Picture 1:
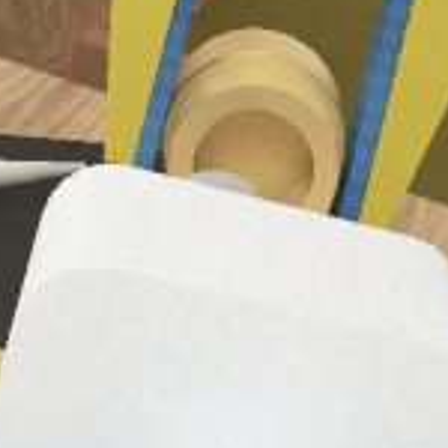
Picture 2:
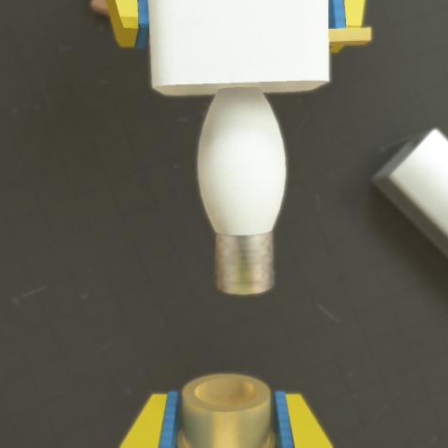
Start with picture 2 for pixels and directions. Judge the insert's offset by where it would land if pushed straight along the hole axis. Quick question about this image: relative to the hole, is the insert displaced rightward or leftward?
It's displaced rightward.

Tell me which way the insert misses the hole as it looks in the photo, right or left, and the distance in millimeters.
Right, 4 millimeters

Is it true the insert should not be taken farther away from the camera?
Yes

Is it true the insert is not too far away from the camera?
No

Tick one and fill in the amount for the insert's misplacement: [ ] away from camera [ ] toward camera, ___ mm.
Away from camera, 1 mm

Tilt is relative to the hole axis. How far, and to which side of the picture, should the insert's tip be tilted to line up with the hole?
2° to the left

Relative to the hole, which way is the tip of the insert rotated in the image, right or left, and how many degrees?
Right, 2 degrees

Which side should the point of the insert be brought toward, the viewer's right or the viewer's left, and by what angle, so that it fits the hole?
The viewer's left, 2°
